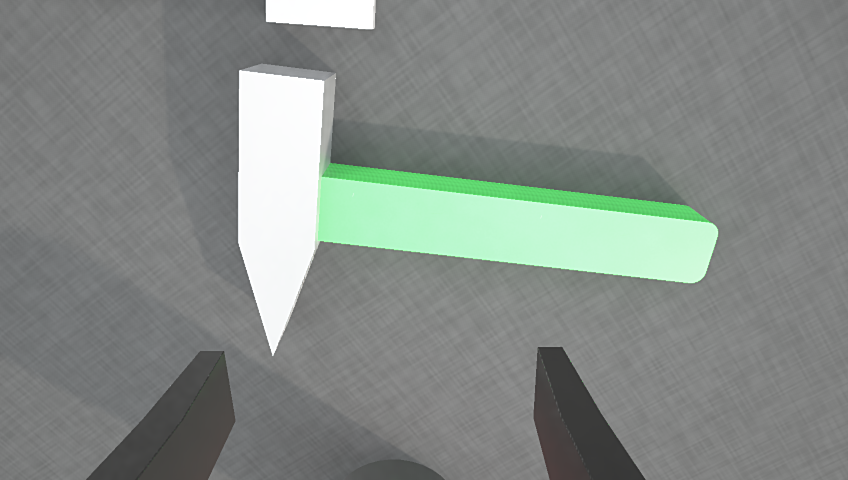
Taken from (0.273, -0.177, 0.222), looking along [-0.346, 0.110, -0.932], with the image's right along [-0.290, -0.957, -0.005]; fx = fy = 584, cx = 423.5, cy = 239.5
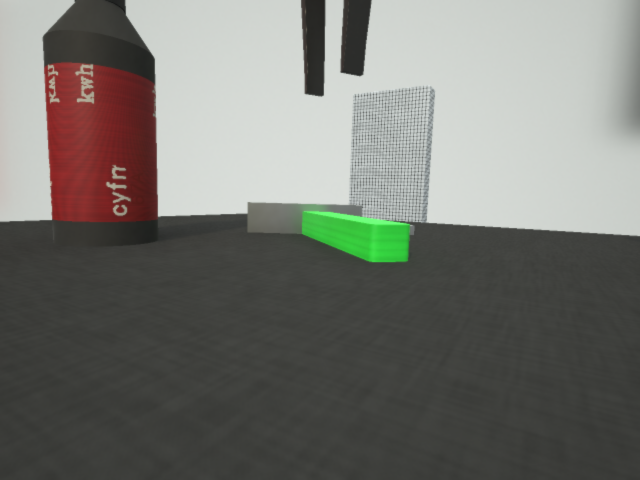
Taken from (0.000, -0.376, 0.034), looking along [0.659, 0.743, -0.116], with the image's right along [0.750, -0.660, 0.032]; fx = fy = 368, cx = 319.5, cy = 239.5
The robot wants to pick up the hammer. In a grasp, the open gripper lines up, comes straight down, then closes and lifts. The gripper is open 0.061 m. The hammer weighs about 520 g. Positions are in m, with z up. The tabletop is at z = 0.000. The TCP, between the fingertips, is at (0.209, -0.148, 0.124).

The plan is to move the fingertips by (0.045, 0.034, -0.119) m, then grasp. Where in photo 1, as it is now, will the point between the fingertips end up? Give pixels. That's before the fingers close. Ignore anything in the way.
(279, 116)

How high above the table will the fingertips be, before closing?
0.004 m

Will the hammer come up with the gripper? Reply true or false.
true
